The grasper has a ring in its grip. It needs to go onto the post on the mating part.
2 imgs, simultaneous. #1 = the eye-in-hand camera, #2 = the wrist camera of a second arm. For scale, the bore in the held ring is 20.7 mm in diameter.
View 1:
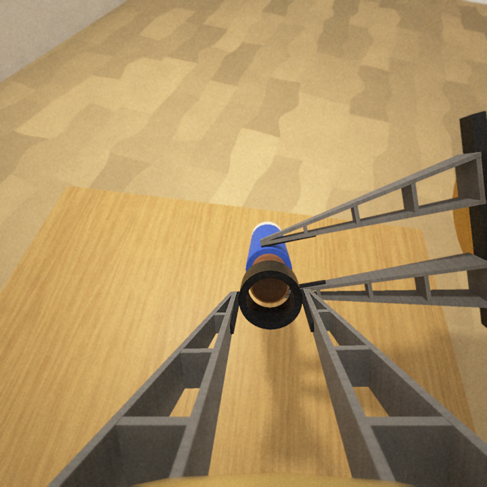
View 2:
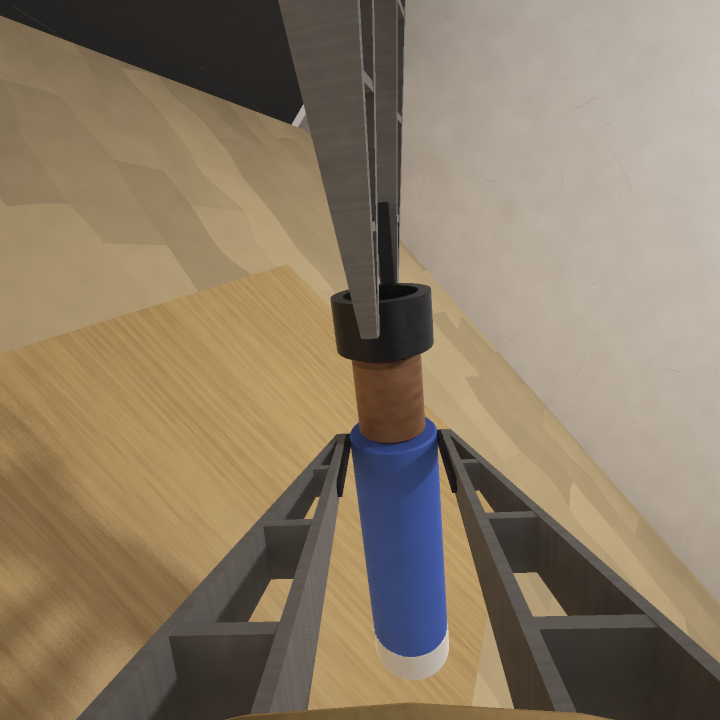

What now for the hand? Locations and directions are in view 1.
It's lined up and straight, so push it straight on.
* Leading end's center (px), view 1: [269, 287]
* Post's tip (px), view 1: [269, 285]
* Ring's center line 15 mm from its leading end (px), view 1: [270, 300]
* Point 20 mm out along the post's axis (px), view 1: [270, 303]
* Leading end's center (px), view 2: [385, 345]
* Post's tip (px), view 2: [385, 353]
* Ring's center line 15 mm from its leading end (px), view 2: [380, 293]
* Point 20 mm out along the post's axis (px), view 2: [379, 283]
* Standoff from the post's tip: 2.3 mm
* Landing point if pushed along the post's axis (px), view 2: [385, 353]
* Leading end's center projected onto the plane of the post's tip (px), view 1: [269, 285]

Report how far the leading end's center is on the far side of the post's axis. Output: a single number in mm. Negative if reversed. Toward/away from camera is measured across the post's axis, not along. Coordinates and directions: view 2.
0.0
